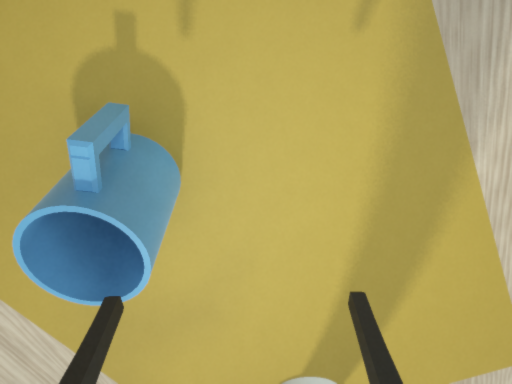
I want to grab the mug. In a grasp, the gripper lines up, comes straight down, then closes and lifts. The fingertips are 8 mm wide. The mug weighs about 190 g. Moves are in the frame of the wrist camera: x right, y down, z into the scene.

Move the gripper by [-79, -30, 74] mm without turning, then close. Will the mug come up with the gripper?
Yes.

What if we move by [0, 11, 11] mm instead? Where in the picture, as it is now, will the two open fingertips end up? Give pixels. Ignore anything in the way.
[131, 318] and [342, 314]

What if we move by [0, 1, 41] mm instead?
[152, 278] and [327, 274]

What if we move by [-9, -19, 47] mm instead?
[138, 238] and [307, 235]

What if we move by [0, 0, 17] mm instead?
[137, 289] and [338, 285]

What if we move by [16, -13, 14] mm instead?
[170, 262] and [376, 258]

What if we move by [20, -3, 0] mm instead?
[172, 294] and [399, 290]

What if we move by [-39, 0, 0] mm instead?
[25, 301] and [251, 297]
